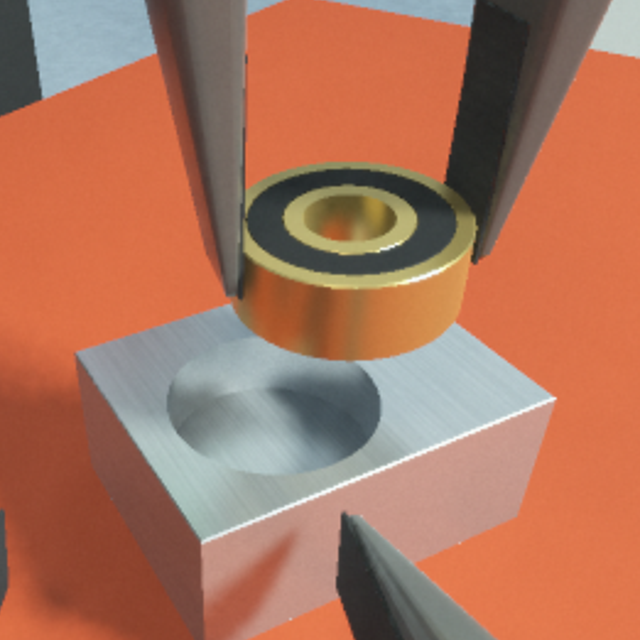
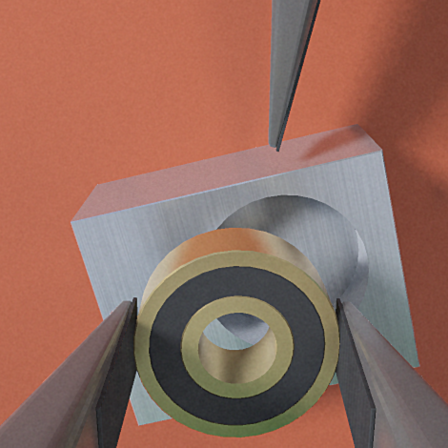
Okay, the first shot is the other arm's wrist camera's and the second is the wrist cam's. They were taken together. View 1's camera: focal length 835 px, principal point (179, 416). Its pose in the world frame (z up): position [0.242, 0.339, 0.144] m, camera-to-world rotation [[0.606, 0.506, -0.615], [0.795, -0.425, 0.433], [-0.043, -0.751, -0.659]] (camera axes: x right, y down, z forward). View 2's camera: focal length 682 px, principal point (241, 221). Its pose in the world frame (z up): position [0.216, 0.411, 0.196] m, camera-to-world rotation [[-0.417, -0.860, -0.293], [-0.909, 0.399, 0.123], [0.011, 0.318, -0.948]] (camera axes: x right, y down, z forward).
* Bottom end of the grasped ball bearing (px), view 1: (343, 288)
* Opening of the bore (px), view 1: (272, 398)
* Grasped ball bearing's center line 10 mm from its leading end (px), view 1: (347, 241)
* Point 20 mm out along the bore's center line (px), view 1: (276, 316)
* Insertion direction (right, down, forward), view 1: [0.04, 0.75, 0.66]
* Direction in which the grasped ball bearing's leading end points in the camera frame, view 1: [0.07, 0.73, 0.68]
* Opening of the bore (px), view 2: (285, 275)
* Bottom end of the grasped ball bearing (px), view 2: (235, 317)
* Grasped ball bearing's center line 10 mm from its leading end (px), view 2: (236, 338)
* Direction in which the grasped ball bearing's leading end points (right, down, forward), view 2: [-0.04, -0.29, 0.96]
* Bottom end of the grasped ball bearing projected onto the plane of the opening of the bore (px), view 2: (235, 275)
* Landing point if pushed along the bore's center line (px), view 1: (333, 387)

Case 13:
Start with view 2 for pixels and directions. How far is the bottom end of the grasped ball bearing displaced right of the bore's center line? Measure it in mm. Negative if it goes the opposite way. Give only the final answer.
-13

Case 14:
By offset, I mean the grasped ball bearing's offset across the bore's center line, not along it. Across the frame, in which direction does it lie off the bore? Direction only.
left

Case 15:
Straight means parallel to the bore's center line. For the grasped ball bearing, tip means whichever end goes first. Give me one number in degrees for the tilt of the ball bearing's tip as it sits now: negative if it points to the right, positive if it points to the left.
+2°

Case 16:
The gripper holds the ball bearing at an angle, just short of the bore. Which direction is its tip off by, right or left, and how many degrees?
Left, 2 degrees

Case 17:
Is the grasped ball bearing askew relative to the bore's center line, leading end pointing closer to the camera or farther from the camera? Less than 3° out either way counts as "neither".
neither

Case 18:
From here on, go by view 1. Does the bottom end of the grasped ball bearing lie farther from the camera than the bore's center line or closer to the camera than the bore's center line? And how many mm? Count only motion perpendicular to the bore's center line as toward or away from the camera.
Farther, 5 mm

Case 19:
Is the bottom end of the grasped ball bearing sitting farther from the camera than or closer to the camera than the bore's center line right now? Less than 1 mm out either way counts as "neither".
Farther
